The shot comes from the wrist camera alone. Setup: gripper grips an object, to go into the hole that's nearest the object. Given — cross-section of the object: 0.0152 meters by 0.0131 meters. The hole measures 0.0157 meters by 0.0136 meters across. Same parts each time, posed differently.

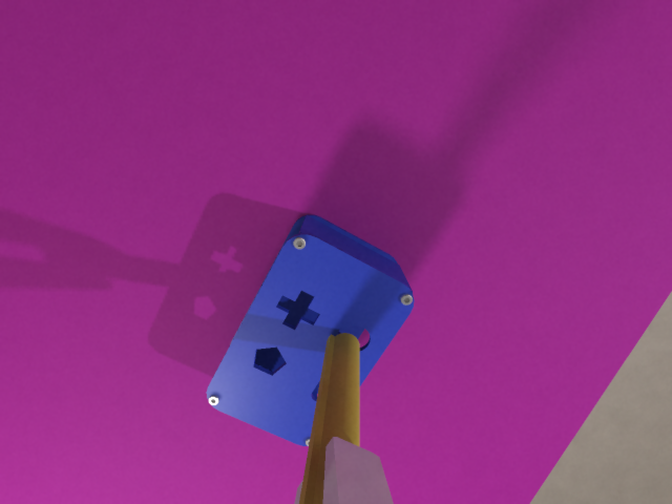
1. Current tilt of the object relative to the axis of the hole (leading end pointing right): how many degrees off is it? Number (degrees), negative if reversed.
4
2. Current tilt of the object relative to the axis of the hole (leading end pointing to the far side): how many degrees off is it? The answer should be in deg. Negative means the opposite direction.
1
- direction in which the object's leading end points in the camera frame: [0.07, -0.28, 0.96]

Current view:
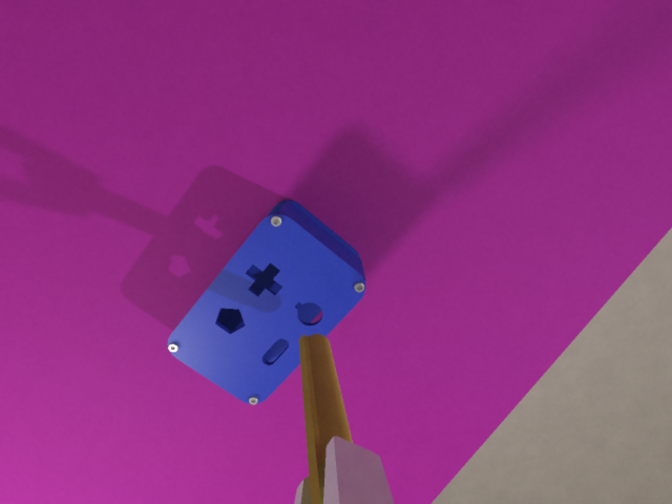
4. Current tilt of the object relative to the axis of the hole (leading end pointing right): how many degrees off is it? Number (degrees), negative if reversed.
-8
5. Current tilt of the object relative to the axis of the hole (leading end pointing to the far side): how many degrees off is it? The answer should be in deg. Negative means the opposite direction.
2
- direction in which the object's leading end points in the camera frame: [-0.14, -0.29, 0.95]
